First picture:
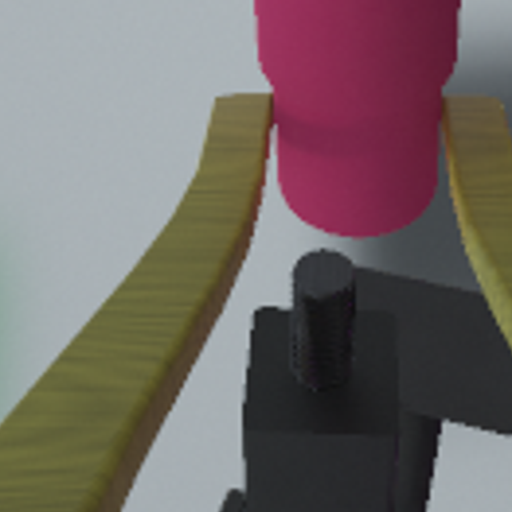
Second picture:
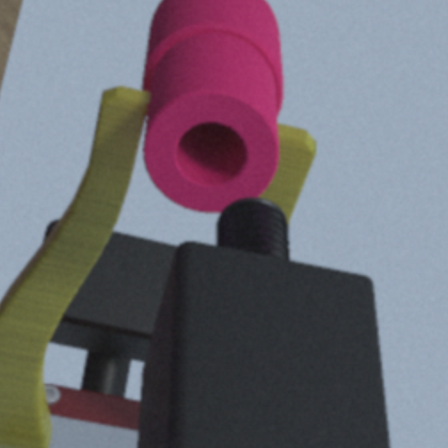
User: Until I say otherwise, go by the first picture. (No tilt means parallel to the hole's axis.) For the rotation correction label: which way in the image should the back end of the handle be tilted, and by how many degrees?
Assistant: Right, 2°
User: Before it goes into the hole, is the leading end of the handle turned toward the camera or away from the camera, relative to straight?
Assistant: away
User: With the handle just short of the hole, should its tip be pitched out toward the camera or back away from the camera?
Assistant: Out toward the camera
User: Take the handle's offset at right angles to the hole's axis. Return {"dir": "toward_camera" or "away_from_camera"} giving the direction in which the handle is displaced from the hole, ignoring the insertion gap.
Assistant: {"dir": "away_from_camera"}
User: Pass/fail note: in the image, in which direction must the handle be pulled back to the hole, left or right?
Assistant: Right
